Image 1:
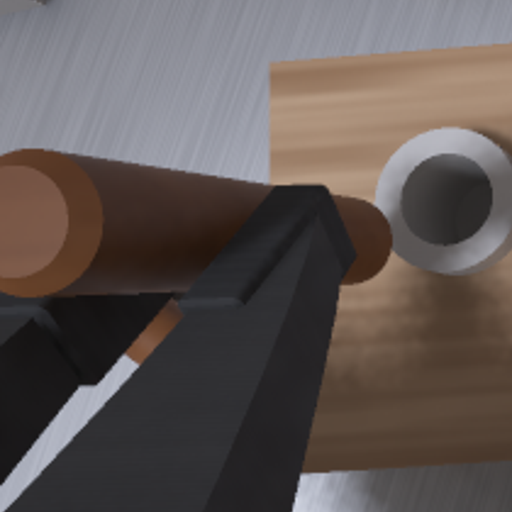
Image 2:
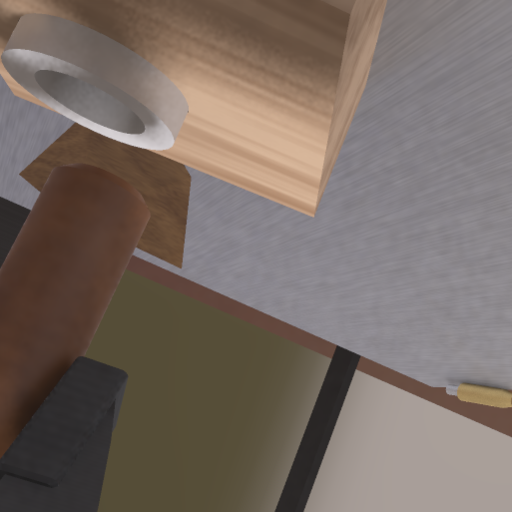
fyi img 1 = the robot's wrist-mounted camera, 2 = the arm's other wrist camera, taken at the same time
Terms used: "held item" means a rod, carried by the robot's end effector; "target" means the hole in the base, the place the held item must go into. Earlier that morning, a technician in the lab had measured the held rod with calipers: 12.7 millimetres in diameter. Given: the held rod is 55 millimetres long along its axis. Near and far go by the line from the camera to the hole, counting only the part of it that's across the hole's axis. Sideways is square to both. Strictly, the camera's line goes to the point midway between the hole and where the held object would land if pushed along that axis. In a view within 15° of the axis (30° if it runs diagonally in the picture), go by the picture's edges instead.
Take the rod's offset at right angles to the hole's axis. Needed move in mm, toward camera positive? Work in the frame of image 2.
-10 mm
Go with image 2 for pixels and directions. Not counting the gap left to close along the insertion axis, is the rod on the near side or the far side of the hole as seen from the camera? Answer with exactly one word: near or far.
near
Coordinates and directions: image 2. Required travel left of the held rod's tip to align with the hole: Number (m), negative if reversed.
0.006
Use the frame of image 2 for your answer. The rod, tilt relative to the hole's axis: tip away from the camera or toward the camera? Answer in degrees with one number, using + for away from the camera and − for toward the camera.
5
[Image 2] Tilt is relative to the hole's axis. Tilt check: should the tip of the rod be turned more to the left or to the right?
left
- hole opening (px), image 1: [446, 199]
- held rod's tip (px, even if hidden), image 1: [355, 241]
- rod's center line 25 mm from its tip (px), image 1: [246, 235]
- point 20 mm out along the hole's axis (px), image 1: [386, 173]
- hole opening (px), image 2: [91, 103]
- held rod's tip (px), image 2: [107, 184]
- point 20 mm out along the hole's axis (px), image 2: [33, 227]
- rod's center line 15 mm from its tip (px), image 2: [58, 282]
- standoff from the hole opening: 0.012 m
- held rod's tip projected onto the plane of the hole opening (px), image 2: [143, 105]
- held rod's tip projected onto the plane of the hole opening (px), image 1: [394, 251]
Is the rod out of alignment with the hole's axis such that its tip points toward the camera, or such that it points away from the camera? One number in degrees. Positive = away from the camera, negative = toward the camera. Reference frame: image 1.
2
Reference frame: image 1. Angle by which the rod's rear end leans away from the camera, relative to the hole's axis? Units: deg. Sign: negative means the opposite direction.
-2
